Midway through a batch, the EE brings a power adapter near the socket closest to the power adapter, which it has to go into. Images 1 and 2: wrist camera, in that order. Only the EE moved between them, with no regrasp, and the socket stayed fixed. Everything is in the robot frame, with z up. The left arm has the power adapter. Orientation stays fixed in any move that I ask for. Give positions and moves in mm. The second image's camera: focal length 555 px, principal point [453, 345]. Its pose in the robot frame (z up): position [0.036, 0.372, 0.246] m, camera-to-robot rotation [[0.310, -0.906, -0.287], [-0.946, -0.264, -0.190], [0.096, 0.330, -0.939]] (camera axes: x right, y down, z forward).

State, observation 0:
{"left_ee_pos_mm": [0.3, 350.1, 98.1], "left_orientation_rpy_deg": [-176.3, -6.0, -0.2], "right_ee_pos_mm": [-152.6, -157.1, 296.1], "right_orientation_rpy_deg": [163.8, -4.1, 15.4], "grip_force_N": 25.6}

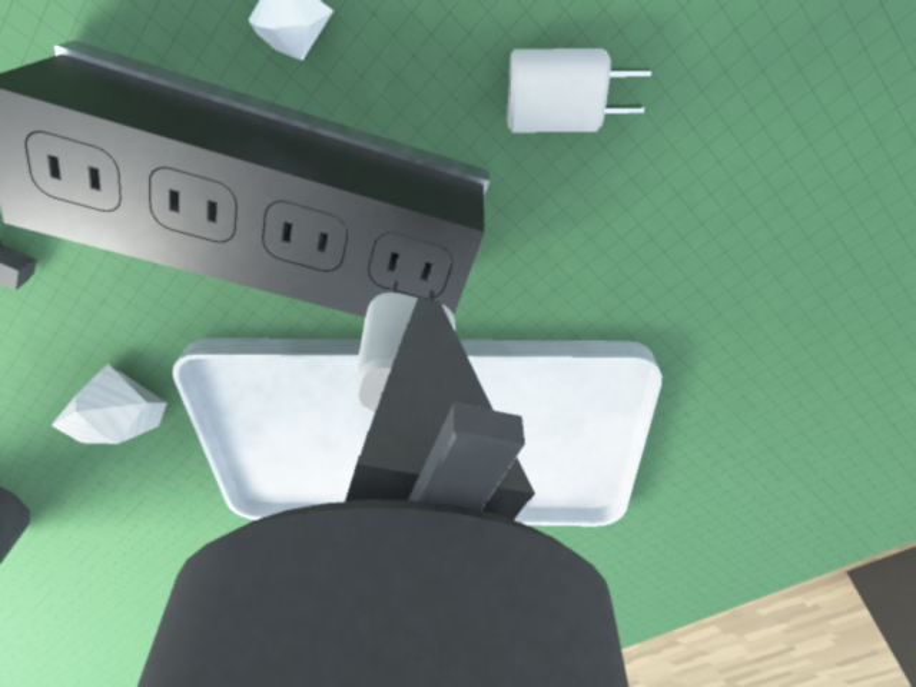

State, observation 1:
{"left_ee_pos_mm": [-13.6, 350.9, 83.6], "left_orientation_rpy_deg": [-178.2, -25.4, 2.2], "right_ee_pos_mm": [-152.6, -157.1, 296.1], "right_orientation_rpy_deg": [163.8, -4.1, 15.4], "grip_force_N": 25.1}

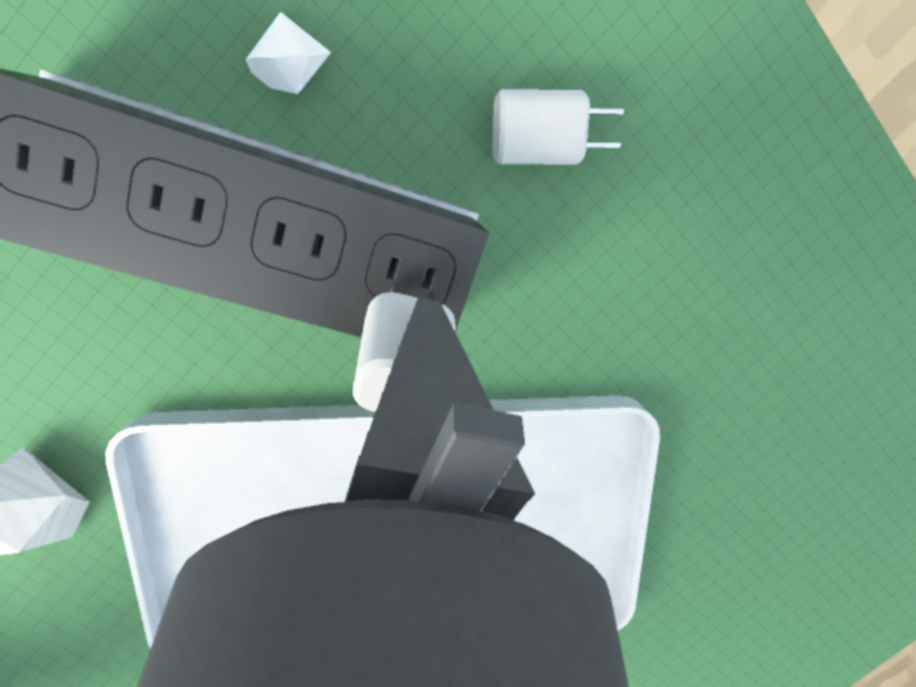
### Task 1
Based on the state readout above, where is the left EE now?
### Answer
[-13.6, 350.9, 83.6]
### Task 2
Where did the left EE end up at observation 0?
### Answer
[0.3, 350.1, 98.1]
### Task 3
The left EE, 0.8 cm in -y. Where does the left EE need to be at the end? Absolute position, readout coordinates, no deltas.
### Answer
[-13.6, 342.9, 83.6]
